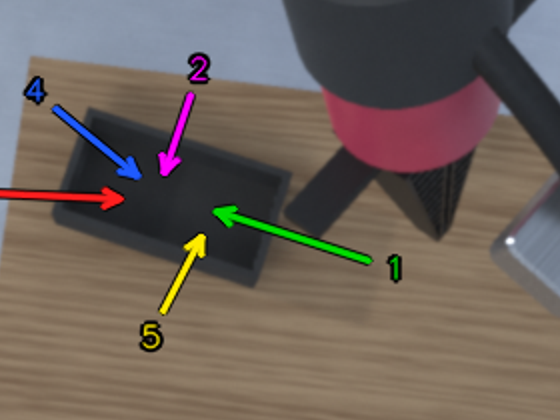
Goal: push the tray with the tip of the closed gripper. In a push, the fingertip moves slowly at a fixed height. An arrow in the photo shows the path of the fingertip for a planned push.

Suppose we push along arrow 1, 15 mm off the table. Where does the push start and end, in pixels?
From (368, 260) to (216, 211)

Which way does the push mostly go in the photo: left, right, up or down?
left

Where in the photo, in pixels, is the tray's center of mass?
(171, 200)

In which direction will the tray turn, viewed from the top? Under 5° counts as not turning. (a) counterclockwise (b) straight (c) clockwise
b
